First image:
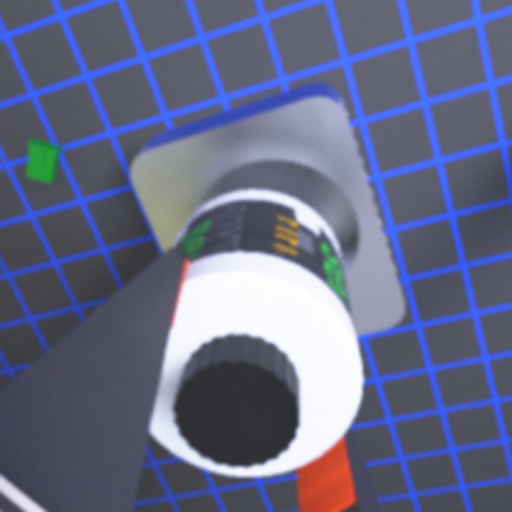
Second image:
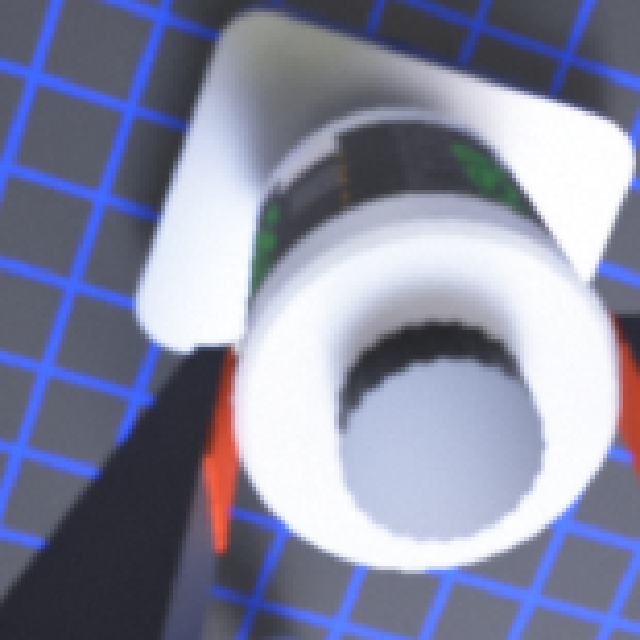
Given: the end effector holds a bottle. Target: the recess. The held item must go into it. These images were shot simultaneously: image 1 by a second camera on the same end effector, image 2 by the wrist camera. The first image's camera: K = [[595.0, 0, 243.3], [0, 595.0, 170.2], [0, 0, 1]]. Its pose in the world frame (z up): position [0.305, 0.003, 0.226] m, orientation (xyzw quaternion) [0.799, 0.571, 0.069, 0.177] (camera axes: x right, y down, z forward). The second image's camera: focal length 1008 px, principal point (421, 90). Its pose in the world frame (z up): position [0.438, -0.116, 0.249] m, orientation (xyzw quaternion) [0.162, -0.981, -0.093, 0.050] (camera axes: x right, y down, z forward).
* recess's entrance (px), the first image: (275, 237)
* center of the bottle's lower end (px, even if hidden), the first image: (256, 269)
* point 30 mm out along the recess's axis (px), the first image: (271, 278)
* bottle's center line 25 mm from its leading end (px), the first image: (251, 304)
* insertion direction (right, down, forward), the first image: [0.09, -0.36, 0.93]
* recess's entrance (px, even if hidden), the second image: (389, 247)
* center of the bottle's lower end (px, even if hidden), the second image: (393, 241)
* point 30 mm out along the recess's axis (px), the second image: (395, 297)
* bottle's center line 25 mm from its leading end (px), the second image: (405, 291)
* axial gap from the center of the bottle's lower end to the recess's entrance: 16.7 mm
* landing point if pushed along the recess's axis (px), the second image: (390, 216)
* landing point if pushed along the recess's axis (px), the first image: (259, 247)

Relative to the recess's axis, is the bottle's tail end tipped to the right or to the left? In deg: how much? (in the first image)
0 degrees

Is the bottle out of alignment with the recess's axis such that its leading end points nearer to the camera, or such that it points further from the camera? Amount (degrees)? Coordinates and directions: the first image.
4 degrees further

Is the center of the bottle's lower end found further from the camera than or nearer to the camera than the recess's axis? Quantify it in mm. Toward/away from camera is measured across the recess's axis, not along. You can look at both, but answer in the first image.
5.1 mm further

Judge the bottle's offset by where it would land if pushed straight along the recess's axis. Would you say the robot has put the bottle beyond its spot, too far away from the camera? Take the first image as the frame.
Yes

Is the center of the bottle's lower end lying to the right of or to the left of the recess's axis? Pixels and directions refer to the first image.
left

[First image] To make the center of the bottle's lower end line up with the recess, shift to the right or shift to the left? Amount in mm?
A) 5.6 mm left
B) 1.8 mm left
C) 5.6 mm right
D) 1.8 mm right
C
